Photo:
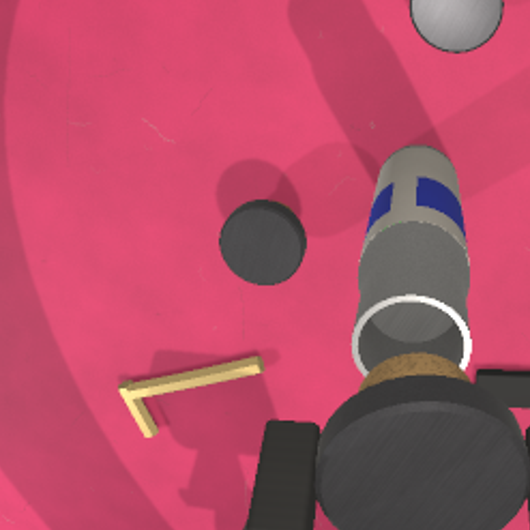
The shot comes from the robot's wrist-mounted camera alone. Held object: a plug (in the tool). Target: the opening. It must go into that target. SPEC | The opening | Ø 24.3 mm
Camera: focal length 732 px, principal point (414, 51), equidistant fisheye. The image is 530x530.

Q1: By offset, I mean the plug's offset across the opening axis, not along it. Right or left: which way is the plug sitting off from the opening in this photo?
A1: right

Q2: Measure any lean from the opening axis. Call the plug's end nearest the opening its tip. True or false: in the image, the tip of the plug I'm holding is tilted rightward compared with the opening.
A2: False

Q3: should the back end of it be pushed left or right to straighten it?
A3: left

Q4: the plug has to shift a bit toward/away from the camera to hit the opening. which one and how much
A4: away, 9 mm

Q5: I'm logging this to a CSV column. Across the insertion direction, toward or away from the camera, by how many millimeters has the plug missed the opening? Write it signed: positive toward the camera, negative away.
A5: 9
